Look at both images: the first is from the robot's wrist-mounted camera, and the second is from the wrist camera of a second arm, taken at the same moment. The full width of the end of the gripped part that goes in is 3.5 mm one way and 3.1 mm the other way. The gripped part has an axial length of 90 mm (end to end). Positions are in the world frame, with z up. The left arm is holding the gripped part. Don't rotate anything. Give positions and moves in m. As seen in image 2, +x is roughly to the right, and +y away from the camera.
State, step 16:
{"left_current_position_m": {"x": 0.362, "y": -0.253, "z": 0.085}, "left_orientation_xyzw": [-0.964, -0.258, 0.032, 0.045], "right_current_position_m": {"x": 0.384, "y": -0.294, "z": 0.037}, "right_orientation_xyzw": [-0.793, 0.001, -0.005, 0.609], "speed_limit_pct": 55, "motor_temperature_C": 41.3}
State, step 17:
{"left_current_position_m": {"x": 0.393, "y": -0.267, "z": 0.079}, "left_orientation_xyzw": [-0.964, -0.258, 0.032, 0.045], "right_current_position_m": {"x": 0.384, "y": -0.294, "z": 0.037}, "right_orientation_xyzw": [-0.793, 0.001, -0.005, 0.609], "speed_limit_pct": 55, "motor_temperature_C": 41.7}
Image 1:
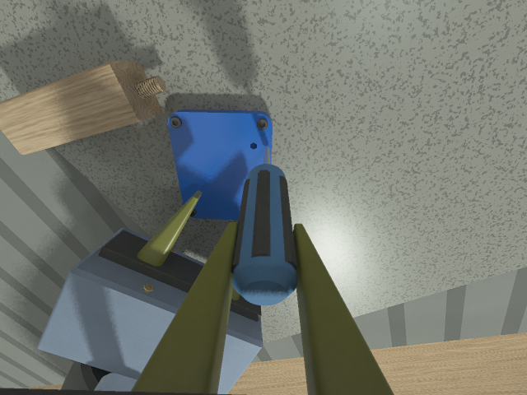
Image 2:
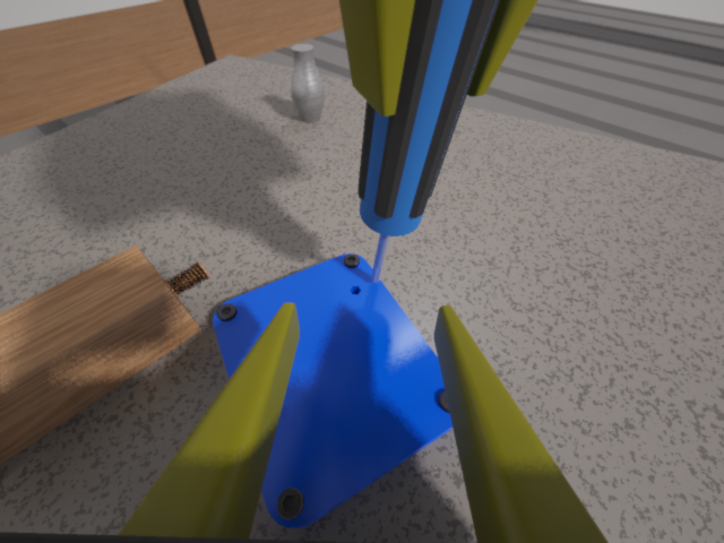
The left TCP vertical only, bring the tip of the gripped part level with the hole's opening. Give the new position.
{"x": 0.393, "y": -0.267, "z": 0.076}

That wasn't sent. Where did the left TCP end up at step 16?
{"x": 0.362, "y": -0.253, "z": 0.085}

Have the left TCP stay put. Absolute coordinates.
{"x": 0.393, "y": -0.267, "z": 0.079}
